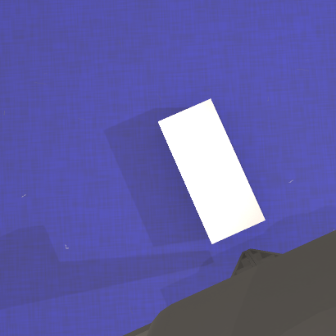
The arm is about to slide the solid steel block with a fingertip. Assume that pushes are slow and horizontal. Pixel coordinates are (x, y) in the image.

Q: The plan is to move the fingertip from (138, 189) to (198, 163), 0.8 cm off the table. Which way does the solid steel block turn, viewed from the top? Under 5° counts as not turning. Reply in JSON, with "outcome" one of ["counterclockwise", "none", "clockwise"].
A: {"outcome": "clockwise"}
